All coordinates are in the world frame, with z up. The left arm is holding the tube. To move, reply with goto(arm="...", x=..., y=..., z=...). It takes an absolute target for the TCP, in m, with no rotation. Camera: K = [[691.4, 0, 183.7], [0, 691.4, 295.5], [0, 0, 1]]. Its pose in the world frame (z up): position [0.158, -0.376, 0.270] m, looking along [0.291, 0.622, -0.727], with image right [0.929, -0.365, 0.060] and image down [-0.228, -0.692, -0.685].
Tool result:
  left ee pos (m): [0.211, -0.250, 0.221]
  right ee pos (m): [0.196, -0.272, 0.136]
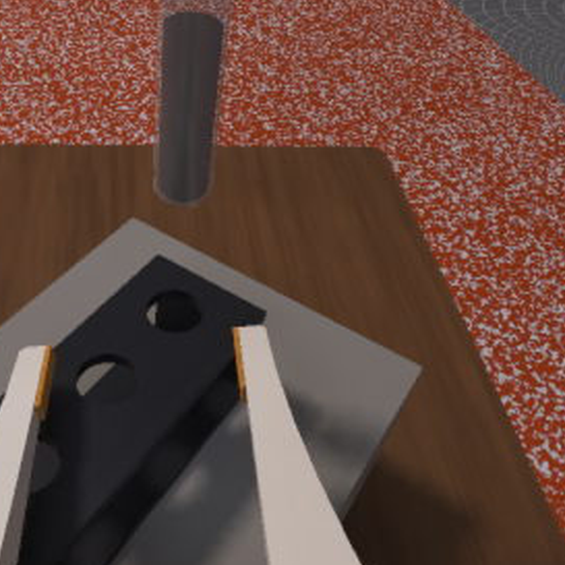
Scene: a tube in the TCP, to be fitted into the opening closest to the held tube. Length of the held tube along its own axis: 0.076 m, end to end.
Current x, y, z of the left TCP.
[0.211, -0.250, 0.221]

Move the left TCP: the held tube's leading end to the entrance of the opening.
goto(arm="left", x=0.211, y=-0.250, z=0.177)
